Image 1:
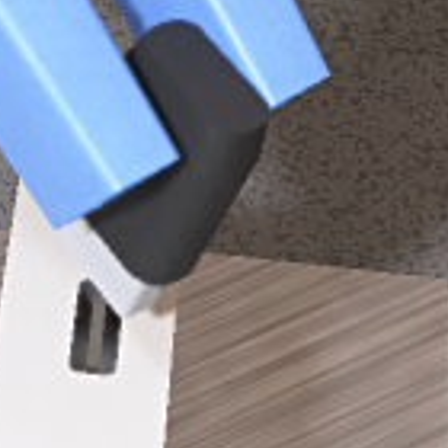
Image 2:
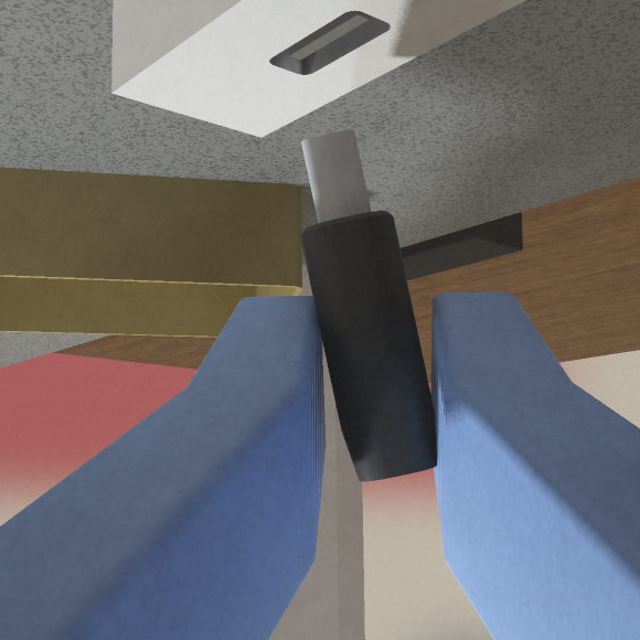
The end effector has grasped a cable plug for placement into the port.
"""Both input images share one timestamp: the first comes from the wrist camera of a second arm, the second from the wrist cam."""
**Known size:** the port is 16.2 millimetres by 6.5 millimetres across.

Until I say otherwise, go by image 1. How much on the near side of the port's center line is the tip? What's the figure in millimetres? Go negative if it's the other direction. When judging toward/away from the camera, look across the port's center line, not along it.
0.0
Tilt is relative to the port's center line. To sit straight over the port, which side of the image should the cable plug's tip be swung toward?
Right
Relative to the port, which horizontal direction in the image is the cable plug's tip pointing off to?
Left
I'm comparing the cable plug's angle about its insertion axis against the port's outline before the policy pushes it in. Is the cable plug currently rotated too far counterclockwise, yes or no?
Yes.
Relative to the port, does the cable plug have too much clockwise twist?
No.
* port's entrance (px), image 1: [97, 326]
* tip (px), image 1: [103, 269]
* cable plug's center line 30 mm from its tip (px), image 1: [183, 120]
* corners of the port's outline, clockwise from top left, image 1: [79, 277], [125, 283], [115, 377], [67, 371]
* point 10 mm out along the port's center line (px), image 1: [102, 281]
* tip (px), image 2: [329, 148]
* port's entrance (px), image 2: [327, 44]
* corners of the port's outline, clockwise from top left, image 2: [264, 62], [352, 7], [395, 26], [306, 76]
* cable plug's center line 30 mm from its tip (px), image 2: [382, 401]
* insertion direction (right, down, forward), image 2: [-0.01, -0.99, 0.13]
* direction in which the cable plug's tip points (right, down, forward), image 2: [-0.21, -0.98, -0.02]
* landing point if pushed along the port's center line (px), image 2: [327, 45]
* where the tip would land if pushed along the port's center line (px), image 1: [97, 326]
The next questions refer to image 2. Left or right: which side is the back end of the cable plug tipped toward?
Right
